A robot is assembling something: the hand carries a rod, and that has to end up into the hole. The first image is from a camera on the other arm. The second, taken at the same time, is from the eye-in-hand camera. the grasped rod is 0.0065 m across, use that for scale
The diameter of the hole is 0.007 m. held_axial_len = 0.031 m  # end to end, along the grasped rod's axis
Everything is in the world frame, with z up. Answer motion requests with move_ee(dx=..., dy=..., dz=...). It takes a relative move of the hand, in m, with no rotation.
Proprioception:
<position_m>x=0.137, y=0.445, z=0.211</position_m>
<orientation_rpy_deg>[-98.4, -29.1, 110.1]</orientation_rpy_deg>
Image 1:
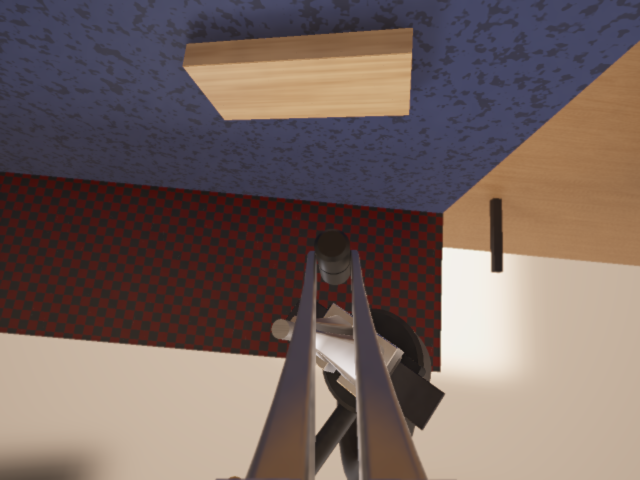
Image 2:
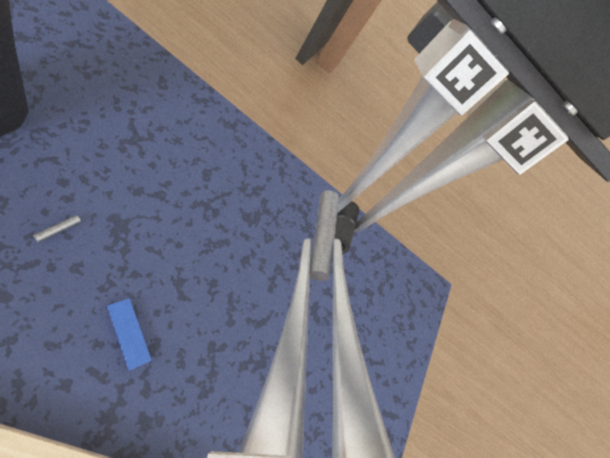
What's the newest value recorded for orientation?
[-98.4, -29.1, 110.1]
